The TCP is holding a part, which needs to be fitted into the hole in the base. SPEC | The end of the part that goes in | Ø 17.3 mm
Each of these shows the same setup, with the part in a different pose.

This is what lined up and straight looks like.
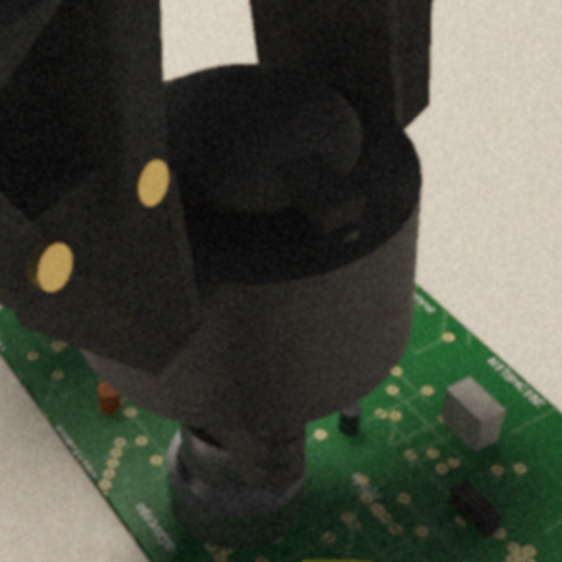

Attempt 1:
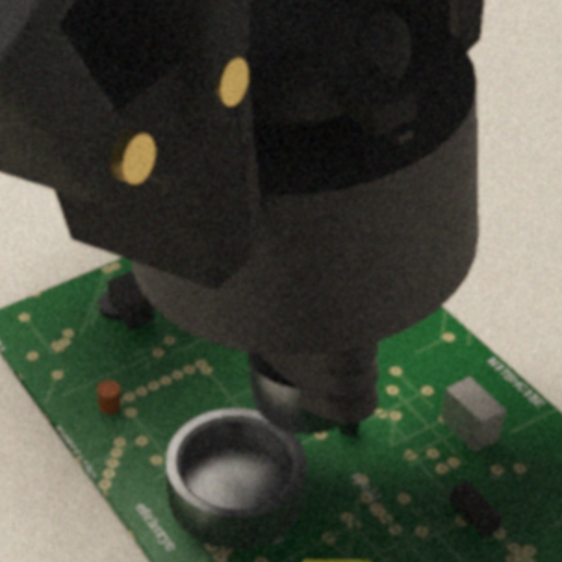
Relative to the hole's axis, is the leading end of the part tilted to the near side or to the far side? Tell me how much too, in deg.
Near side, 1°
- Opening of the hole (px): [236, 460]

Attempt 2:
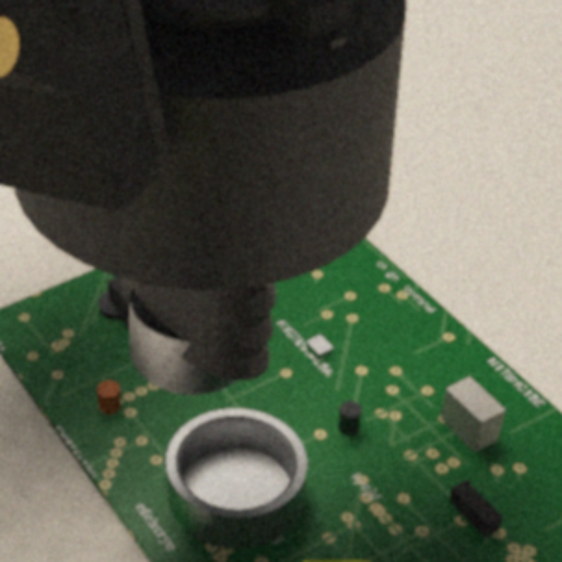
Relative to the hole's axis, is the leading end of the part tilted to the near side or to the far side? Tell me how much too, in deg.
Near side, 2°
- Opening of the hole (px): [236, 460]

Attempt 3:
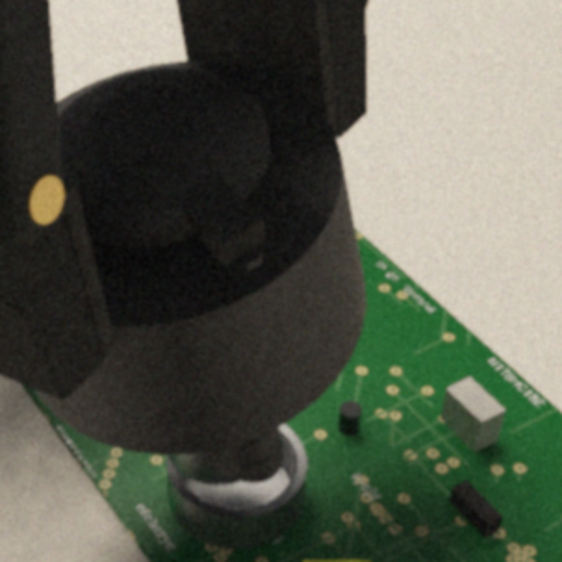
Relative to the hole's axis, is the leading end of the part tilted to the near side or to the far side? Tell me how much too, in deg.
Far side, 7°
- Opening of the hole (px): [236, 460]
